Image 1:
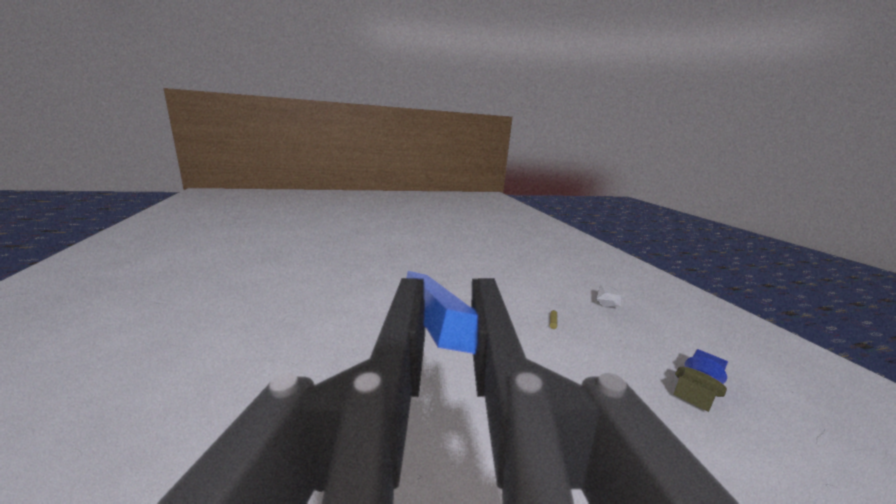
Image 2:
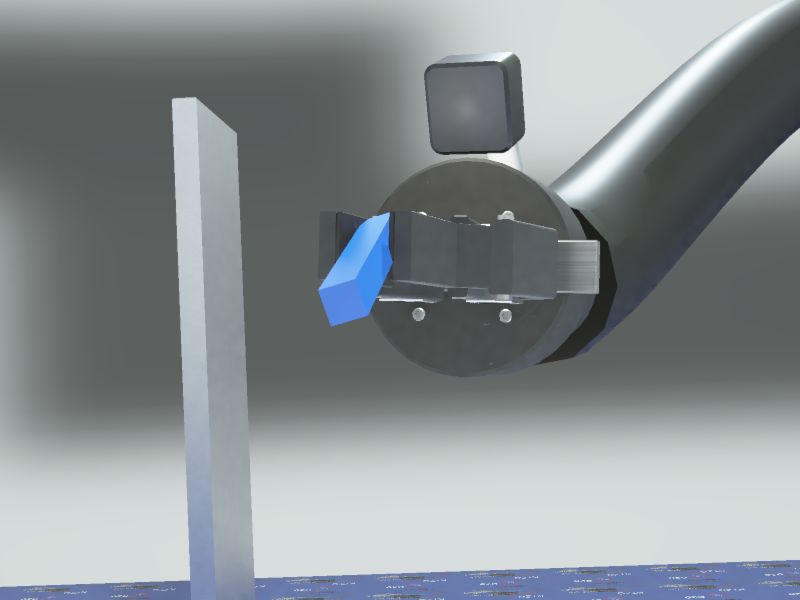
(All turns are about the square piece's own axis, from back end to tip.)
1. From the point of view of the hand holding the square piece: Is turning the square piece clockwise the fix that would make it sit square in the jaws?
No
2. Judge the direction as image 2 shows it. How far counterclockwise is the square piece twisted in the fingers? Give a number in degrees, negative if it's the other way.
14.0
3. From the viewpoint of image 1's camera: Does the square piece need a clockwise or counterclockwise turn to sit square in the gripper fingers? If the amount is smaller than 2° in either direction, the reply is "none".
Counterclockwise
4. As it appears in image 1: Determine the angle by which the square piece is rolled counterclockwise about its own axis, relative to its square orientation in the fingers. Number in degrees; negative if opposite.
-14.0
